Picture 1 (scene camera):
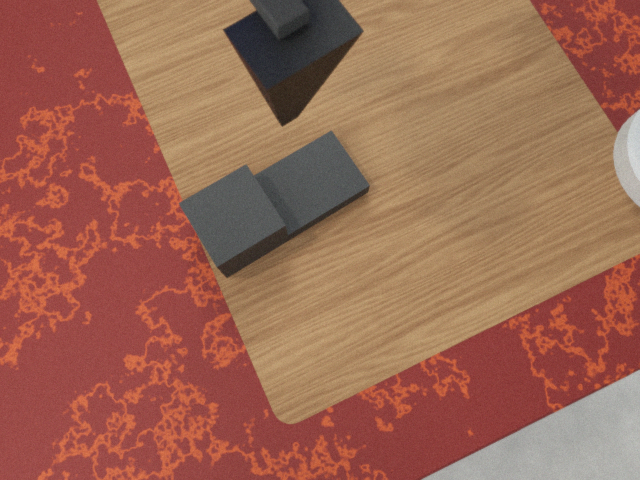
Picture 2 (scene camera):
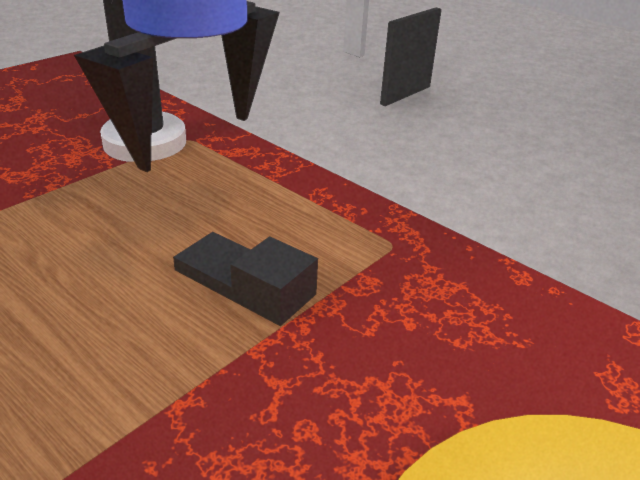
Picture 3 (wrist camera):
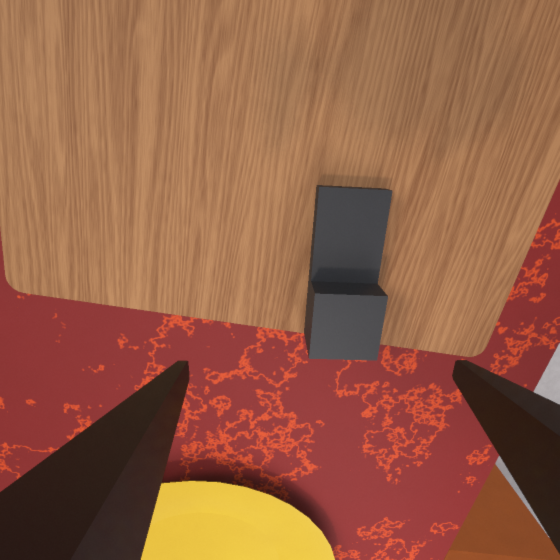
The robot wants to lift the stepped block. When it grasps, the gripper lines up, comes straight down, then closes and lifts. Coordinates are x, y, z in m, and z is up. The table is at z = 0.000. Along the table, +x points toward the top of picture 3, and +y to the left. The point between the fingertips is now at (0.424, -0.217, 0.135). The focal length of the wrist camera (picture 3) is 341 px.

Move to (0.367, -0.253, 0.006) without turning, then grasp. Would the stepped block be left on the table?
No

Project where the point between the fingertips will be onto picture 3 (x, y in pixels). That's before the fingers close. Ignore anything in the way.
(341, 331)

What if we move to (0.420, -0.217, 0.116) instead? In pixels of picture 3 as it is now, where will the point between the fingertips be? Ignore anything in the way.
(315, 348)

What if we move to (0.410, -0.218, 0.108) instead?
(313, 359)

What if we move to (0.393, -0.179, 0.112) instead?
(222, 399)

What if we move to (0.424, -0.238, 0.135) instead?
(383, 367)
